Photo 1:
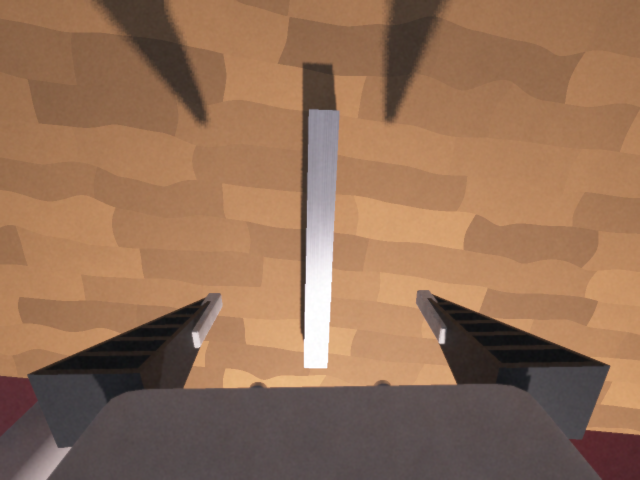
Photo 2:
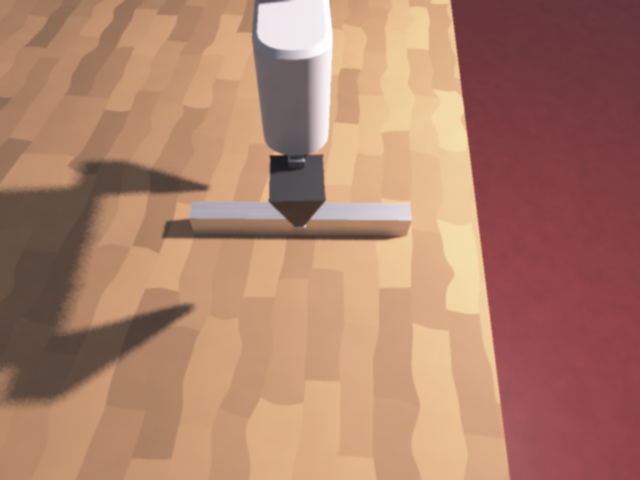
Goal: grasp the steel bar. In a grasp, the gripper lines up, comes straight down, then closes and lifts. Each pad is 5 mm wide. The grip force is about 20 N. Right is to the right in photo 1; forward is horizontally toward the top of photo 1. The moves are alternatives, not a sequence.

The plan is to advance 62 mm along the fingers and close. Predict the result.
It's held firmly, and lifts cleanly.

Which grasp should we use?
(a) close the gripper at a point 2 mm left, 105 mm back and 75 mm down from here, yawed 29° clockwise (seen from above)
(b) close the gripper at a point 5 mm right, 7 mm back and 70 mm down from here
(b)

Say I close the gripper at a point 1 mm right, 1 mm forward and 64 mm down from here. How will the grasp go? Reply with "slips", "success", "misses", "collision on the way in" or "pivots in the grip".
success

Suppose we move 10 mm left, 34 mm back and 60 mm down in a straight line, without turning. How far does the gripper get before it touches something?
All the way

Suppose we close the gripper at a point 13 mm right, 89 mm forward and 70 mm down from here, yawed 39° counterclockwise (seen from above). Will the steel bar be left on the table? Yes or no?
Yes

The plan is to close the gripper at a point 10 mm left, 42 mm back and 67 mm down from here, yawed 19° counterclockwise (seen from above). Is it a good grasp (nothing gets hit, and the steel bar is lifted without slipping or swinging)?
No.

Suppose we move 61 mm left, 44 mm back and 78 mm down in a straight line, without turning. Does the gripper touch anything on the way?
Yes.

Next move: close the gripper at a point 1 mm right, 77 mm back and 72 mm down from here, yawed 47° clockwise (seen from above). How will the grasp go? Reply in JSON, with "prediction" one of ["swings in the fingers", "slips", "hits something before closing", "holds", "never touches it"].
{"prediction": "swings in the fingers"}

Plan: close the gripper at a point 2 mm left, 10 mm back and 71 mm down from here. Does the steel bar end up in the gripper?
Yes.

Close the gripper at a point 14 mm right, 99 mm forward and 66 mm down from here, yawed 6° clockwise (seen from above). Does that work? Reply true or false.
false
